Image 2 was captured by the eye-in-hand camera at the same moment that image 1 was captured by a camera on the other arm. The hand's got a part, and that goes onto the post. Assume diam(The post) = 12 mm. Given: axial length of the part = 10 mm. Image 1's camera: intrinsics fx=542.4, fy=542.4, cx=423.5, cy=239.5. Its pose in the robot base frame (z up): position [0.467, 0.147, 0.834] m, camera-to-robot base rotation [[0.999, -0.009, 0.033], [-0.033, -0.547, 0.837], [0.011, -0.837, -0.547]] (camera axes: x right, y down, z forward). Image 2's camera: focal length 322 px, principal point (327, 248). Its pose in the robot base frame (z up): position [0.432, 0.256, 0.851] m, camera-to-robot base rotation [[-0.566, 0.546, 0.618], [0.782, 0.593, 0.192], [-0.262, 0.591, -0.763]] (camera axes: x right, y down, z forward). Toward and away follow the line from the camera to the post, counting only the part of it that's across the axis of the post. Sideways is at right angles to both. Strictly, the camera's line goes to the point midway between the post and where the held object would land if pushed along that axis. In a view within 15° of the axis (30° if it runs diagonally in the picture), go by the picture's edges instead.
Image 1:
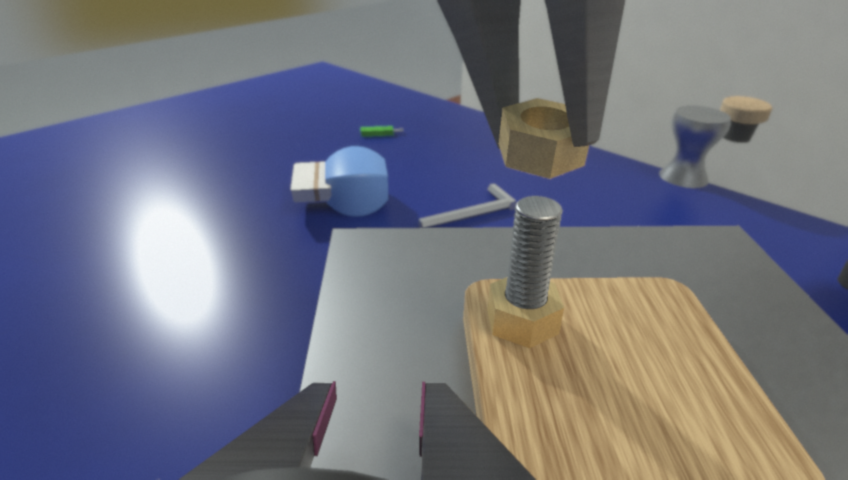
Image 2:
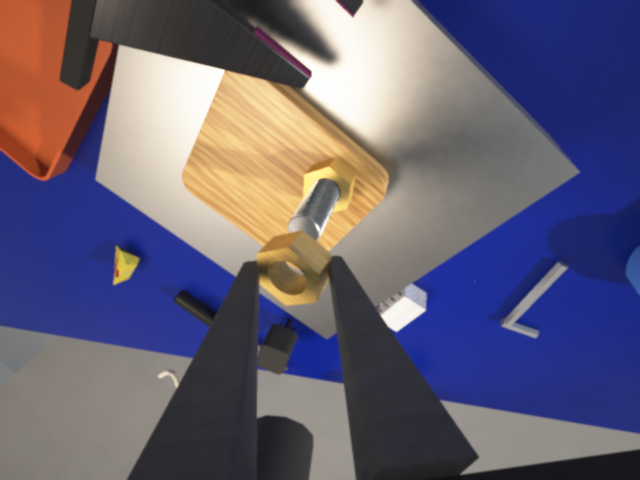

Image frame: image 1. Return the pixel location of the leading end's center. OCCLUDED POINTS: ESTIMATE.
(540, 155)

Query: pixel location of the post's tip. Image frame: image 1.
(539, 206)

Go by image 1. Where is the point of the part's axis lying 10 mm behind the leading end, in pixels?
(546, 118)

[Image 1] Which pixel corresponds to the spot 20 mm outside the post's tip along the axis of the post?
(549, 132)

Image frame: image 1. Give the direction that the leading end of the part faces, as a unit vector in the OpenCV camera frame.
[-0.01, 0.77, 0.63]

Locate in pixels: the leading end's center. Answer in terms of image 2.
(301, 259)

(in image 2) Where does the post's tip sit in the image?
(303, 231)

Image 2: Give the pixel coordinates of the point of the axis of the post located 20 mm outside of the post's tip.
(281, 268)

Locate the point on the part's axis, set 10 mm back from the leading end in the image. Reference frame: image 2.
(287, 278)

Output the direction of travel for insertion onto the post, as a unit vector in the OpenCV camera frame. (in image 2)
[0.26, -0.59, 0.76]

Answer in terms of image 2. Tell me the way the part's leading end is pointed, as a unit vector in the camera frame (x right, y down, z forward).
[0.34, -0.52, 0.78]

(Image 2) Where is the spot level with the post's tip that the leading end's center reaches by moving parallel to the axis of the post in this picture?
(313, 236)

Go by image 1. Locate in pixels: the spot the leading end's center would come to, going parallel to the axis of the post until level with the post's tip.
(534, 199)

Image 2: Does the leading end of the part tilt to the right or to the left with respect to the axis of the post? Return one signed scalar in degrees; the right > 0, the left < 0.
6

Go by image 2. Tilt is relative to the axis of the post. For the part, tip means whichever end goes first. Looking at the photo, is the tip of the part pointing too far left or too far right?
It's pointing too far right.

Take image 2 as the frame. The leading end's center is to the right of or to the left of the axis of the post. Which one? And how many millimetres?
Right, 3.8 mm

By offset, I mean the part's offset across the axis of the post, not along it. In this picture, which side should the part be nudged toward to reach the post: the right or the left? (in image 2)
It should be nudged toward the left.

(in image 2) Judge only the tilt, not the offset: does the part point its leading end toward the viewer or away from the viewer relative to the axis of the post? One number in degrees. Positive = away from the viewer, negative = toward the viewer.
1

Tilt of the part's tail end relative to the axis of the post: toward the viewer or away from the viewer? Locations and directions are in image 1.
Toward

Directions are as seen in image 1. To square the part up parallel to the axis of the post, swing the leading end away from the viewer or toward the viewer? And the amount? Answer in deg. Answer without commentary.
Toward, 6 degrees
